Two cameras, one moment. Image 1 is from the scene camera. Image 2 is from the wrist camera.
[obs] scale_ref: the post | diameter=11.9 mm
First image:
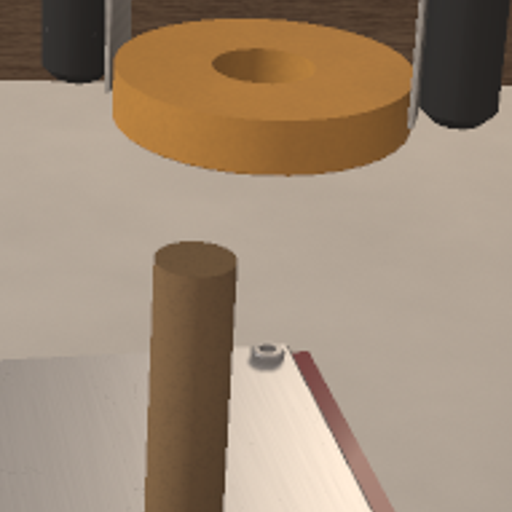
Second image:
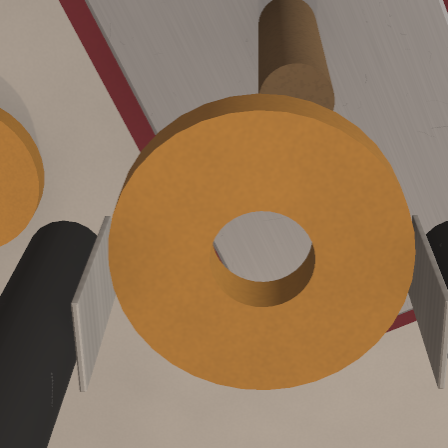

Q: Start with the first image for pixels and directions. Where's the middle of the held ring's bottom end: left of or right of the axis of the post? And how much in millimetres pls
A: Right, 8.2 mm

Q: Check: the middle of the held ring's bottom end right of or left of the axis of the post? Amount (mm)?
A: Right, 8.2 mm

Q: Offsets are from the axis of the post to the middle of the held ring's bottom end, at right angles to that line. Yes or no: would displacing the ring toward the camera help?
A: Yes

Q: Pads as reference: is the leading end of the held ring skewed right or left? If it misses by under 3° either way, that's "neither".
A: neither

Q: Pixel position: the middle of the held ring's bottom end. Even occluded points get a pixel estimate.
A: (260, 118)

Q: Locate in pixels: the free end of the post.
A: (195, 258)

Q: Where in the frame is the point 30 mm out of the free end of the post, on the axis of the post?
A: (205, 59)

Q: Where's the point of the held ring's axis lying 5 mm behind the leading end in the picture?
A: (262, 86)

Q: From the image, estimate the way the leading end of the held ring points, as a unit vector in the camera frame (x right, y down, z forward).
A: [-0.02, 0.93, 0.37]

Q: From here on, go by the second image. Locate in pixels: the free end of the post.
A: (296, 101)

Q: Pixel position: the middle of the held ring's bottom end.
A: (262, 236)

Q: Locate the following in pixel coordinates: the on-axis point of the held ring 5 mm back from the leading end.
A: (262, 250)

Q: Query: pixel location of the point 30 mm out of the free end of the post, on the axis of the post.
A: (304, 167)

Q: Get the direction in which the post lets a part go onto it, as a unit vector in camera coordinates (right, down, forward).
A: [-0.03, -0.46, 0.89]

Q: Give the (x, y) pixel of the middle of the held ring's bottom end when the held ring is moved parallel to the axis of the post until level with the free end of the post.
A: (262, 196)

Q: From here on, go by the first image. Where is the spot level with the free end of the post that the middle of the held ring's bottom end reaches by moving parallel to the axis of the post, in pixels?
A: (254, 220)
